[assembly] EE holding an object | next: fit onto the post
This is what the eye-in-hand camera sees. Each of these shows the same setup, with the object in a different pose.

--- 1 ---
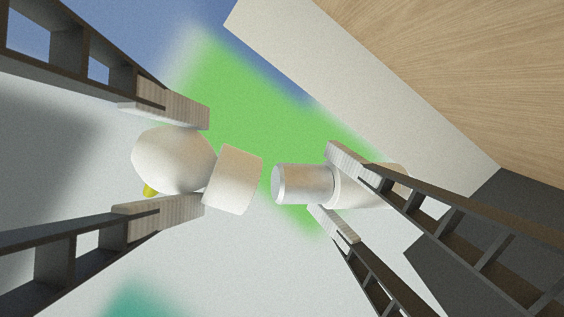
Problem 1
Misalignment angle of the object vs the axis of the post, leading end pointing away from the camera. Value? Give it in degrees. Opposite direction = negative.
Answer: +2
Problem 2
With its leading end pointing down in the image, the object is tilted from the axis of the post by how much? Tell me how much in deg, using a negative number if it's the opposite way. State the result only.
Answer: +18
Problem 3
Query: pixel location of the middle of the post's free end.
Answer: [275, 183]
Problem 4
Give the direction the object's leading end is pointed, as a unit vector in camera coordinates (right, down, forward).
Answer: [0.89, 0.37, 0.28]

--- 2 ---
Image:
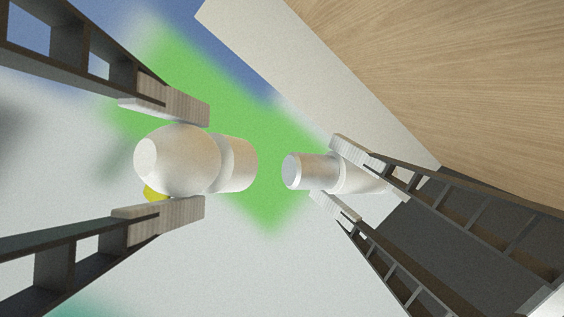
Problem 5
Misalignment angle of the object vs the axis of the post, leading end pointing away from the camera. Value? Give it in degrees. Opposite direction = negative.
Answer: +34
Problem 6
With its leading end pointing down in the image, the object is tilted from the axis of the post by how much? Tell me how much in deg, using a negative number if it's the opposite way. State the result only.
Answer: +1
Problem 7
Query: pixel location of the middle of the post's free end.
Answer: [288, 170]
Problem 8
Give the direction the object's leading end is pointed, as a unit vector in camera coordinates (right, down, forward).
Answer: [0.49, 0.07, 0.87]

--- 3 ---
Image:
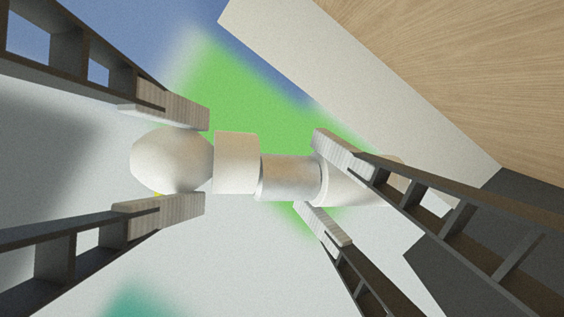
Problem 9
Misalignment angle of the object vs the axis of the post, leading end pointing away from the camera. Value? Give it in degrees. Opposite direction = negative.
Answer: 0
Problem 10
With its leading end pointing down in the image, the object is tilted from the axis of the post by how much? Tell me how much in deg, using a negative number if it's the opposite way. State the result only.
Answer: 0
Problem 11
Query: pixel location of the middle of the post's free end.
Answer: [253, 176]
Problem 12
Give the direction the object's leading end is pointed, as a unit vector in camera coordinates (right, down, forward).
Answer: [0.95, 0.05, 0.30]

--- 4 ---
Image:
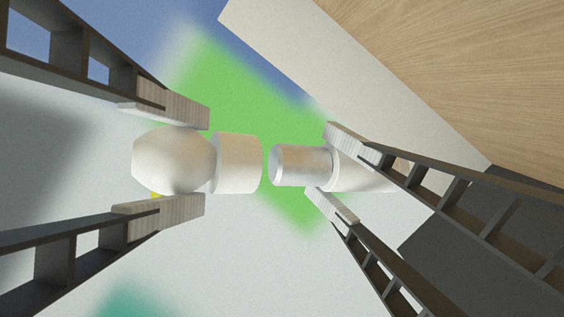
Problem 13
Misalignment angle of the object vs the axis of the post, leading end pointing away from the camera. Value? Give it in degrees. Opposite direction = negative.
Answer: +10
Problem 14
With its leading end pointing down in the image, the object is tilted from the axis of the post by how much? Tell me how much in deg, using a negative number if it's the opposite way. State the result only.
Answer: +1
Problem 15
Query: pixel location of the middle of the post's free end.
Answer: [272, 164]
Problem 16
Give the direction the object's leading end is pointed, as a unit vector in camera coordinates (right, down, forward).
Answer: [0.88, 0.06, 0.48]

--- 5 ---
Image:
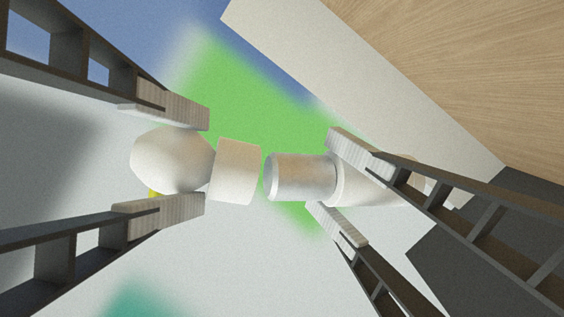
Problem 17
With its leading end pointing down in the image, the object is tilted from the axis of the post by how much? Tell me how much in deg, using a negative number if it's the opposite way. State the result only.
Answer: +9
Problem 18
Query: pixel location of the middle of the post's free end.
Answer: [267, 176]
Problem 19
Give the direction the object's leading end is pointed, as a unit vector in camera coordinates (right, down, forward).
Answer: [0.93, 0.21, 0.29]

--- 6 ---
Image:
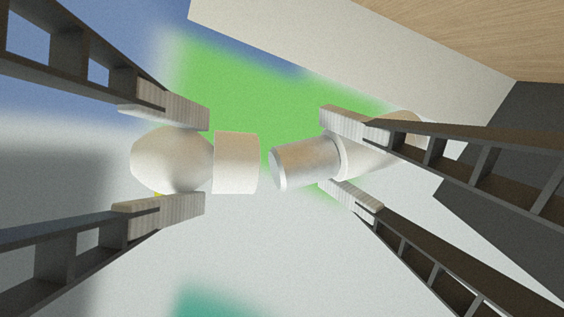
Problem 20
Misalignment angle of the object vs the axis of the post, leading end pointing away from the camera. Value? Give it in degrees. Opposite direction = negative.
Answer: +4
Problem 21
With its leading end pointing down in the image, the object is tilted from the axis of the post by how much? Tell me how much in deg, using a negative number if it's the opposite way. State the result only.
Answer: +16
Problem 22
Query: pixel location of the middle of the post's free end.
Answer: [274, 170]
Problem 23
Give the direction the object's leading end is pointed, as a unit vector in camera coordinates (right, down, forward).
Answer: [0.95, 0.05, 0.30]

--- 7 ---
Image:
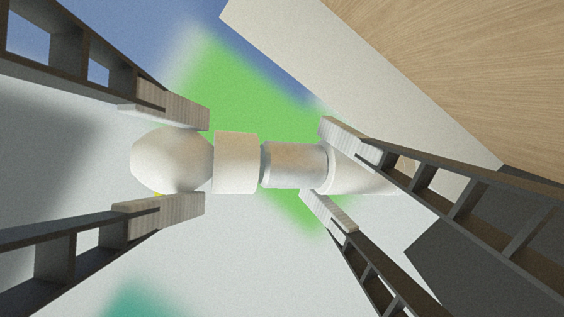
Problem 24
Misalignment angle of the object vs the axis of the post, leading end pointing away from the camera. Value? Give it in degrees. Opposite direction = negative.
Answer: 0
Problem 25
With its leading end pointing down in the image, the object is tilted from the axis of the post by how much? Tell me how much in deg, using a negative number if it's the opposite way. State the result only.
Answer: 0
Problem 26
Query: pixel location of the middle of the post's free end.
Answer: [260, 163]
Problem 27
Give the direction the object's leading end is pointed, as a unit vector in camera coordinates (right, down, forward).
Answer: [0.95, 0.05, 0.30]

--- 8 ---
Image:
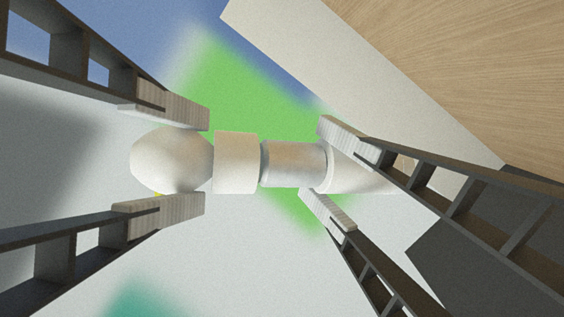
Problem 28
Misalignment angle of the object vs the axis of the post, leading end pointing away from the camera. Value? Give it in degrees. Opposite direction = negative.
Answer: 0
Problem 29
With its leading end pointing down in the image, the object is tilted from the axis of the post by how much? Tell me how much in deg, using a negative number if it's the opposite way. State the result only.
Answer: 0
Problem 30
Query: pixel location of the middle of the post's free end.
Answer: [259, 162]
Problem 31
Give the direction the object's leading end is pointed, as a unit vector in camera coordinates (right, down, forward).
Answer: [0.95, 0.05, 0.30]
